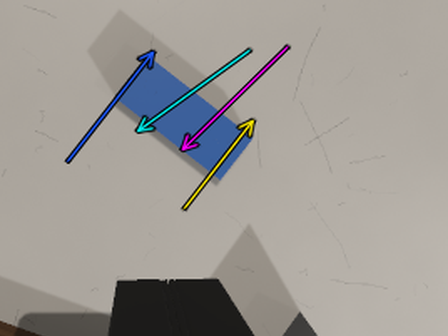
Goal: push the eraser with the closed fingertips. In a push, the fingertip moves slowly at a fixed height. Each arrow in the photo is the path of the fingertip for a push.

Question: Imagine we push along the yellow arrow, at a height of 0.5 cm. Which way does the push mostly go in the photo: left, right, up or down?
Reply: up

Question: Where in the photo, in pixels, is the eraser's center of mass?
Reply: (182, 116)

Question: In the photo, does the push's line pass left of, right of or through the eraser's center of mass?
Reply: Right of it

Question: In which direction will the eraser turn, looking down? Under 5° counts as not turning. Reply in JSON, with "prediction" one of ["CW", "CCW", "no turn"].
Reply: {"prediction": "CCW"}
